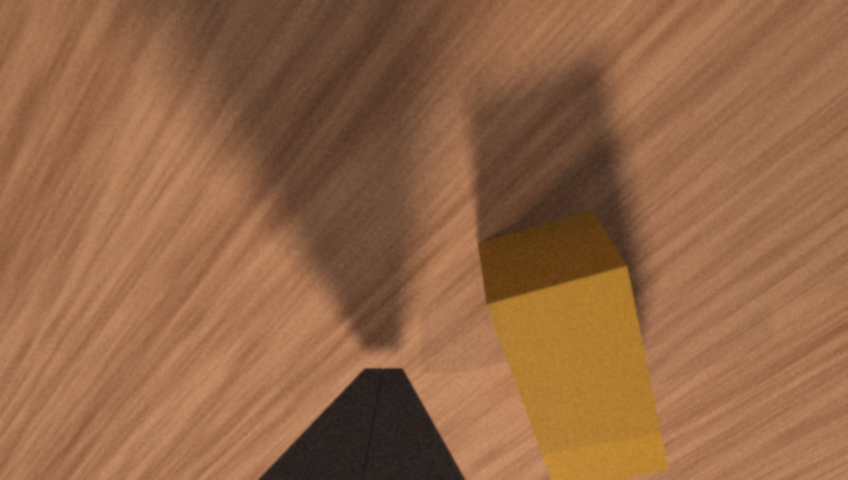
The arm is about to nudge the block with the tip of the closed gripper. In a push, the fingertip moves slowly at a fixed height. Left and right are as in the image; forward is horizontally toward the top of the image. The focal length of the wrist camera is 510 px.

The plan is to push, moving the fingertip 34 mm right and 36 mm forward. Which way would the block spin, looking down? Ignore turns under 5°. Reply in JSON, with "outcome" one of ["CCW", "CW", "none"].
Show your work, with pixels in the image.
The push goes from [386, 393] to [596, 227].
In the image, it goes mostly right.
The center of mass is at [573, 356]. Projected to the push's height, it's at [570, 350].
The push's line passes above the center of mass.
Pushing right, above the center of mass, turns it clockwise.
Answer: {"outcome": "CW"}
